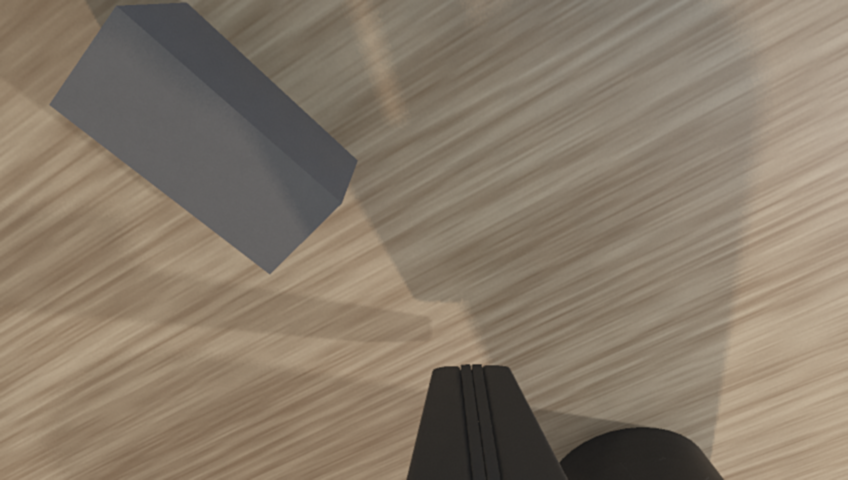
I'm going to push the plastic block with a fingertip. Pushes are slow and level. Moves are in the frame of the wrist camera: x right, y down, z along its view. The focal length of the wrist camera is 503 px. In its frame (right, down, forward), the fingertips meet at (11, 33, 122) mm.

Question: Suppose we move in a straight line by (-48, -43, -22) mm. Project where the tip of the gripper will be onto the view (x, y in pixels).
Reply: (240, 187)

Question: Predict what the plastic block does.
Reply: It slides, and turns clockwise by about 30° (seen from above).
